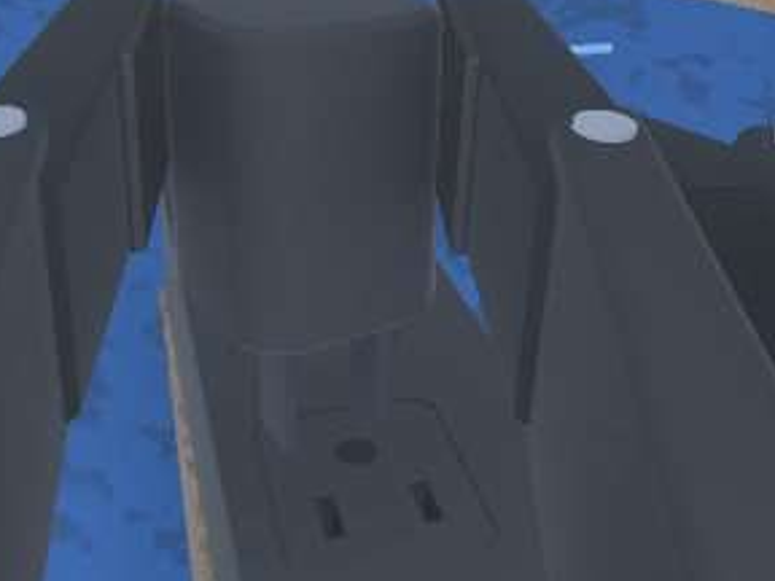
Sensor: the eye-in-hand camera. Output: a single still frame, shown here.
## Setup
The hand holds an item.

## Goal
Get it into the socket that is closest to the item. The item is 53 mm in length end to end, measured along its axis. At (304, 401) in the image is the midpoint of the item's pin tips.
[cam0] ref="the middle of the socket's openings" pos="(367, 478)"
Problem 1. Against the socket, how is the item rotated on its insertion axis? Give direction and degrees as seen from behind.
Anticlockwise 17°
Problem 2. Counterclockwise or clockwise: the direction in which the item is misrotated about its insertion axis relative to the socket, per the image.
counterclockwise
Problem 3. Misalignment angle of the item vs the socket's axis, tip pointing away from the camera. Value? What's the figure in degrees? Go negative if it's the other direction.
-3
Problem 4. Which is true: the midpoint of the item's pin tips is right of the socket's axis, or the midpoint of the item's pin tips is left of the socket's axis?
left
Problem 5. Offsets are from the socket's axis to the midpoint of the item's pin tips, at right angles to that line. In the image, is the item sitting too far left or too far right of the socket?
Left
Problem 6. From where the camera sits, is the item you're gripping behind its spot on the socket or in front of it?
Behind
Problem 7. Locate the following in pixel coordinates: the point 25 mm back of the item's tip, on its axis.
(301, 224)
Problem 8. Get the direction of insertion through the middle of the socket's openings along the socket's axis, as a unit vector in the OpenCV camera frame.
[0.00, 0.93, 0.37]
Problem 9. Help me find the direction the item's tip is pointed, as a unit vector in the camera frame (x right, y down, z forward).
[0.01, 0.95, 0.32]
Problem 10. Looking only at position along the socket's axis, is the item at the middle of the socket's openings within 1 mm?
no
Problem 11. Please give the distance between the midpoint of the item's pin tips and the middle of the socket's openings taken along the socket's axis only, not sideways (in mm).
11.3
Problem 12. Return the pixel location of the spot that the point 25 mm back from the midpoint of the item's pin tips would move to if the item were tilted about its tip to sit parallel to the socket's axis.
(304, 229)
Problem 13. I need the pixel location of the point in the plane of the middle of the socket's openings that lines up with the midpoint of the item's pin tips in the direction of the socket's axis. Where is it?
(304, 471)
